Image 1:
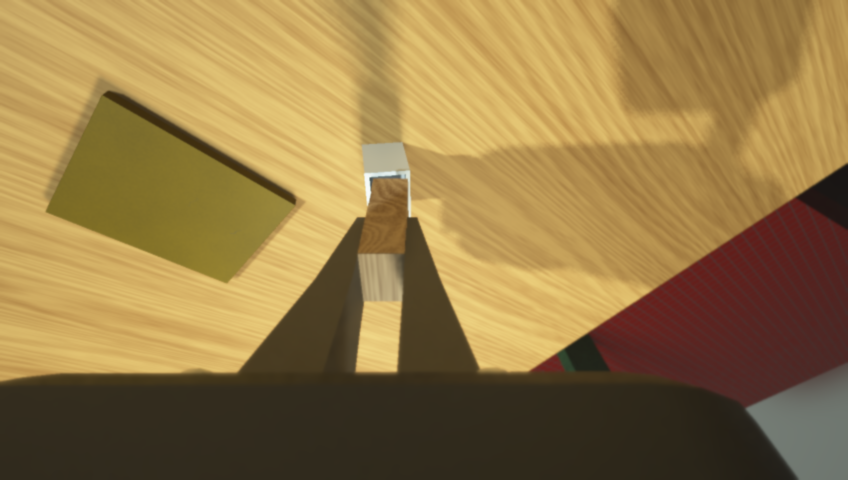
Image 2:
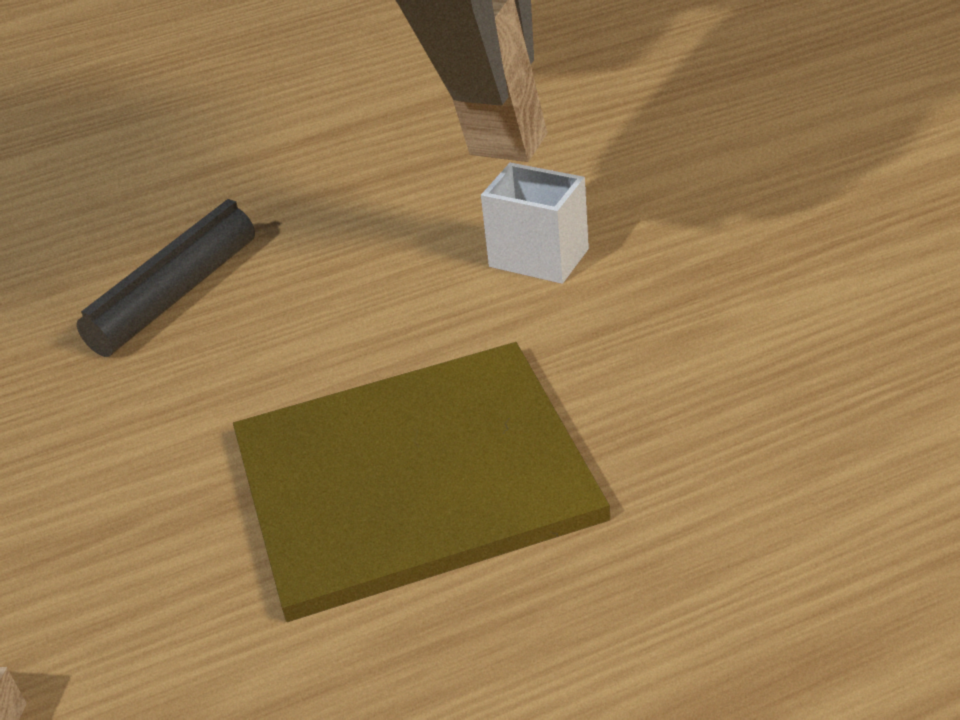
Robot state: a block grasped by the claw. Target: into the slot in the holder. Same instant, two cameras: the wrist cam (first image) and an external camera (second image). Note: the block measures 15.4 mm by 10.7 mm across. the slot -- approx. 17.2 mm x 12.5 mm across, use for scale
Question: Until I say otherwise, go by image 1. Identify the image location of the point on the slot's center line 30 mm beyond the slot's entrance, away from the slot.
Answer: [398, 255]

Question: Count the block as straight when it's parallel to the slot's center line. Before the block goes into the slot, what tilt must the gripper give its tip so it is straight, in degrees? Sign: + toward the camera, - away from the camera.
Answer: +5°

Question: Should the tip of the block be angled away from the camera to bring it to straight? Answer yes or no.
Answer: no

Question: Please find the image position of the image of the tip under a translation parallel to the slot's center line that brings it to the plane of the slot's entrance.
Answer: [388, 183]

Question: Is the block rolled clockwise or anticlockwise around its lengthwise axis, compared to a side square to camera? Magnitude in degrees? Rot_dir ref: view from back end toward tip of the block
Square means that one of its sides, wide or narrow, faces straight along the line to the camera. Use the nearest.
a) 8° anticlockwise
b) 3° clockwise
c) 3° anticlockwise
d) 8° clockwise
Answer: a

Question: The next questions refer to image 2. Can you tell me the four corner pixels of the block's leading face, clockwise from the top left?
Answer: [489, 126], [547, 133], [528, 162], [469, 155]

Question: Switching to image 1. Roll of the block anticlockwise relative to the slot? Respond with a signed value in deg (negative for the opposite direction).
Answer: 0

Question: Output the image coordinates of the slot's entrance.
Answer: [388, 196]

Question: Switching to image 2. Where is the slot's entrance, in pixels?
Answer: [532, 185]

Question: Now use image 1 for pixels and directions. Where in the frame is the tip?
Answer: [391, 200]

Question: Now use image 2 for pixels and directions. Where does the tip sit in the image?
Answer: [508, 144]

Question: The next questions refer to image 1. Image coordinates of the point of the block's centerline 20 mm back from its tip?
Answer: [387, 237]

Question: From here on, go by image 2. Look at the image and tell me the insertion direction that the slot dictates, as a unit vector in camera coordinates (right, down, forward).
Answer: [0.10, 0.76, 0.64]

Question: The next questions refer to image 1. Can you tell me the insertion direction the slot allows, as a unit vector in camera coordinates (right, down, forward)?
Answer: [-0.17, -0.65, 0.74]

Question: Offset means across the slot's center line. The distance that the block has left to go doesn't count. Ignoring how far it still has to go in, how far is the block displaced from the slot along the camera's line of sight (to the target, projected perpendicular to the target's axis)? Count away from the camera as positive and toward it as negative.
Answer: -6 mm

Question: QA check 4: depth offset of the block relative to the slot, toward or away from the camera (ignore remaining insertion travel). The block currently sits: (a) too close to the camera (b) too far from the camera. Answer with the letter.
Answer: a

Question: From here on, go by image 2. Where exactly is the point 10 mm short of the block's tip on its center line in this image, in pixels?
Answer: [498, 109]

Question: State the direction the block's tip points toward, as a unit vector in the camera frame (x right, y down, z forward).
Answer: [0.24, 0.67, 0.70]

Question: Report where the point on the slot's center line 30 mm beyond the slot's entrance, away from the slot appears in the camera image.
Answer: [523, 70]

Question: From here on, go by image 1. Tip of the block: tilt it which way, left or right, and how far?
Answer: 9° to the left

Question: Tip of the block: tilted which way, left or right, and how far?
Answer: 9° to the right

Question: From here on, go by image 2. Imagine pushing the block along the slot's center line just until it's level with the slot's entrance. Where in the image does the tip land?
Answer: [512, 181]

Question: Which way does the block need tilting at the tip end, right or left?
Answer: Left

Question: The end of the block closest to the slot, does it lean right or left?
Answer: It leans right.
